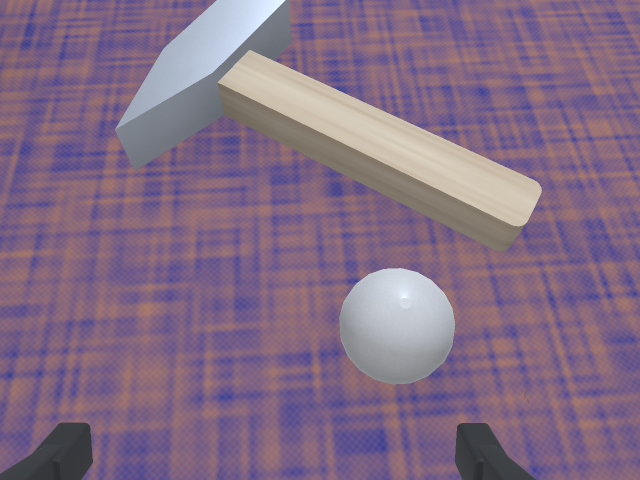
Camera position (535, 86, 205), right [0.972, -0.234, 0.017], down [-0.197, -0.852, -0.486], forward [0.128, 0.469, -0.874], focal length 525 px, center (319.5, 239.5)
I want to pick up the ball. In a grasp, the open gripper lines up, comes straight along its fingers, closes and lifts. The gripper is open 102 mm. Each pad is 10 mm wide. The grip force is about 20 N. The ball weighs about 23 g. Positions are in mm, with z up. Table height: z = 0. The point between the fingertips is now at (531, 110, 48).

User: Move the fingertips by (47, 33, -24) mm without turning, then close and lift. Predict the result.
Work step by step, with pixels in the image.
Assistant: Open fingertips: (248, 325) and (528, 327)
Their height above the table: 24 mm
Way in: clear.
The fingers overlap it by 18 mm from their tips.
Width at the pads: 40 mm
Once gripped, the pads press on it about 15° from head-on.
Weight: about 23 g
Center of mass: (396, 325)
The pads can hold that.
Answer: It's held firmly, and lifts cleanly.
